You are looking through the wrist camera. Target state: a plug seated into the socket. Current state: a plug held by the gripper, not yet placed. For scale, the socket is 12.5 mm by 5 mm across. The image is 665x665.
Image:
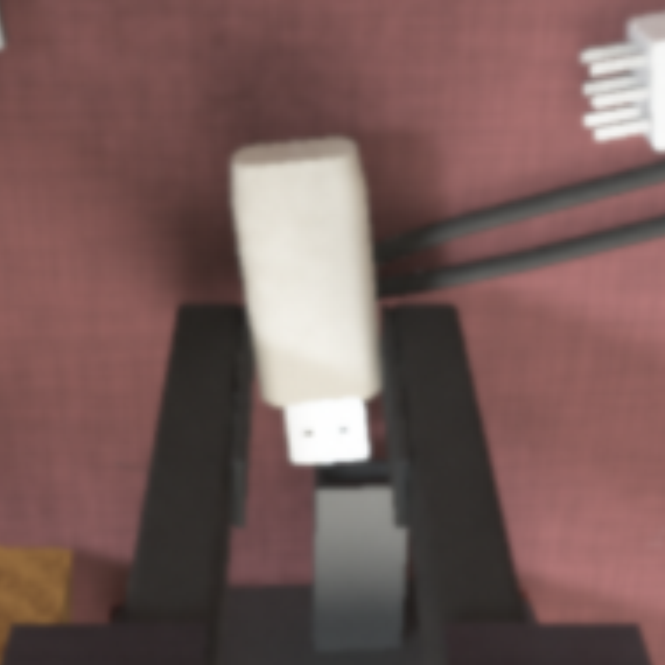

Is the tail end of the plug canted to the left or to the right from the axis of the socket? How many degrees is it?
6° left
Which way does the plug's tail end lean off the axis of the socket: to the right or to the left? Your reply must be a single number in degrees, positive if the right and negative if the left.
-6
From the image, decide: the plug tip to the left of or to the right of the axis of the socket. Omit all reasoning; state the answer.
Left
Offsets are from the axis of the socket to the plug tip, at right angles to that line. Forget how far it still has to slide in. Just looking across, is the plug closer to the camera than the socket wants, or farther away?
closer
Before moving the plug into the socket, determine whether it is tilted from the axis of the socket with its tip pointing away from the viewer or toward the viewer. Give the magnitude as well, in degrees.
0°
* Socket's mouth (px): (360, 474)
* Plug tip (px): (329, 451)
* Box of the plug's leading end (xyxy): [291, 439, 368, 464]
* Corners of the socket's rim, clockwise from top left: (321, 465), (396, 462), (400, 482), (323, 485)
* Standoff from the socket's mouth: 6 mm
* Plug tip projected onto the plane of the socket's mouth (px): (329, 482)
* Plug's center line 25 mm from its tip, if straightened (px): (331, 317)
